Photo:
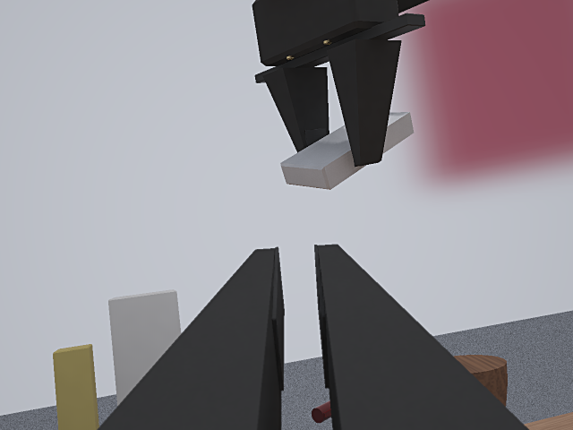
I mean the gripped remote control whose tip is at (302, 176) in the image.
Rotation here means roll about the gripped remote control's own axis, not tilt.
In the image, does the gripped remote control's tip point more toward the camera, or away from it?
Toward

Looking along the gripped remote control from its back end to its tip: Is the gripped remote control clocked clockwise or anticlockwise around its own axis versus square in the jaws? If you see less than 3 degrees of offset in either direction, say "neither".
Anticlockwise
